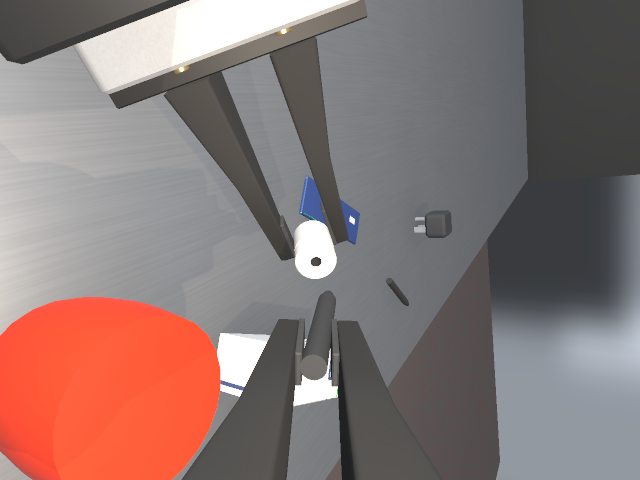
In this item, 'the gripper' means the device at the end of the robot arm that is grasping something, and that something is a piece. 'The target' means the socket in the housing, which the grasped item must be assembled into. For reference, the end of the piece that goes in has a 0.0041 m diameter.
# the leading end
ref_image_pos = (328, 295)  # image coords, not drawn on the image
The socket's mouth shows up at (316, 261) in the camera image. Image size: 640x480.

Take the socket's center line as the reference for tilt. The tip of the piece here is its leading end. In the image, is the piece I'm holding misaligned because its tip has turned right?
Yes
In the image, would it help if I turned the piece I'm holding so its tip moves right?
No
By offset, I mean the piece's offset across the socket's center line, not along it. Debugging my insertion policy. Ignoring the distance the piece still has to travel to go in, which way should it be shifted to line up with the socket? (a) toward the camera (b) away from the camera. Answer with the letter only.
a
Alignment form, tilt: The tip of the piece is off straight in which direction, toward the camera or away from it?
The tip is off straight by 18° away from the camera.
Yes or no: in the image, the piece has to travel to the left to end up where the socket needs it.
Yes
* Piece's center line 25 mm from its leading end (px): (323, 319)
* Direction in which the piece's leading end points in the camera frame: [0.08, -0.17, 0.98]
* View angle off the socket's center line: 31°
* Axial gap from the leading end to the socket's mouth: 19 mm
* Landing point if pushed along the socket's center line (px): (323, 269)
